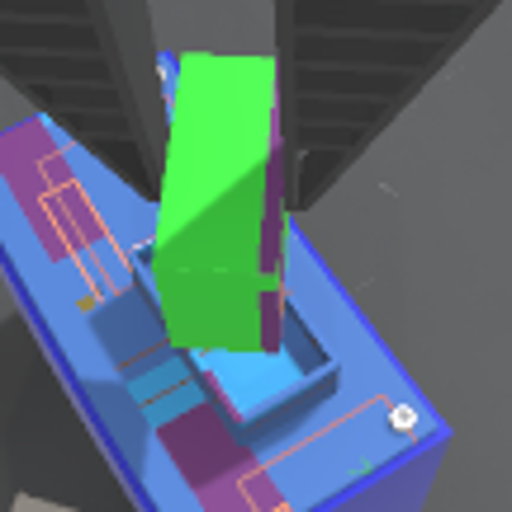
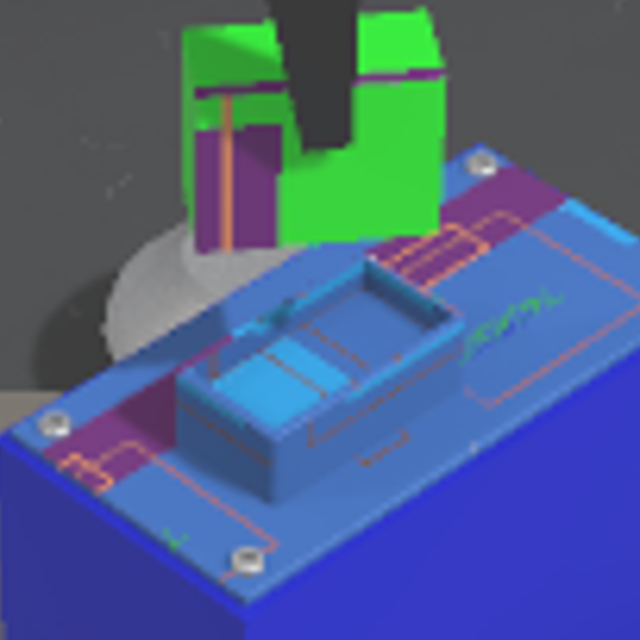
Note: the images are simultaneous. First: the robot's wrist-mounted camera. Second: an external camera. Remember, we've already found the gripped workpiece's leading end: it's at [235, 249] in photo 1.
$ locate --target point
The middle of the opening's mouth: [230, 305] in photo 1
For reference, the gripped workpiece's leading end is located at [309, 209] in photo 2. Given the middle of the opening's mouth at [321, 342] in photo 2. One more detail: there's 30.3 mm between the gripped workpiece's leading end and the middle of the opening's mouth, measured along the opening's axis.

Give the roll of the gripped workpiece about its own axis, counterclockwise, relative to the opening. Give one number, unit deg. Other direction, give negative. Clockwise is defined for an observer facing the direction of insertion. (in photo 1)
-36
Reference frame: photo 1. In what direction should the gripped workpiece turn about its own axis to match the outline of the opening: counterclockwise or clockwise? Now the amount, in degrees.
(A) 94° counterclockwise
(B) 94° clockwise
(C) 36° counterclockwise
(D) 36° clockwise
C
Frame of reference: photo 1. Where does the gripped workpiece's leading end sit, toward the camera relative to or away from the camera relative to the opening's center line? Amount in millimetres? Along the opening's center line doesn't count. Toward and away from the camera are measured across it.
Toward, 3.1 mm
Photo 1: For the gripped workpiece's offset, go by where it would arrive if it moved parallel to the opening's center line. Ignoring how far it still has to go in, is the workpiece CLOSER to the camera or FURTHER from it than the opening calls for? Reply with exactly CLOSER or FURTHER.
CLOSER
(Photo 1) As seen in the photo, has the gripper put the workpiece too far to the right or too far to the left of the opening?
It has put it too far to the right.
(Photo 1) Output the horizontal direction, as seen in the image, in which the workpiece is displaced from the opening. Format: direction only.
right
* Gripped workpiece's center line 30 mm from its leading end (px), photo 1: [226, 159]
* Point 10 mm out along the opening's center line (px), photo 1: [227, 284]
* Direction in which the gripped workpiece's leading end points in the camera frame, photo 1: [-0.01, 0.59, 0.81]
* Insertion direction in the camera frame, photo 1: [-0.01, 0.59, 0.81]
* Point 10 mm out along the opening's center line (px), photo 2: [322, 295]
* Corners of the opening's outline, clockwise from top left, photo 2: [186, 368], [365, 259], [453, 316], [275, 429]
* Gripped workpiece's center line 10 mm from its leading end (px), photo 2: [310, 159]
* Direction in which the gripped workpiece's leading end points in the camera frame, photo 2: [0.02, 0.72, 0.69]
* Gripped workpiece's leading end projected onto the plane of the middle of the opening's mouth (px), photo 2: [307, 353]
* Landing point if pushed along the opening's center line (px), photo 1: [241, 318]
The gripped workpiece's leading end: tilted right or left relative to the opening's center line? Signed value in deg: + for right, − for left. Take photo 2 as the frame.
0
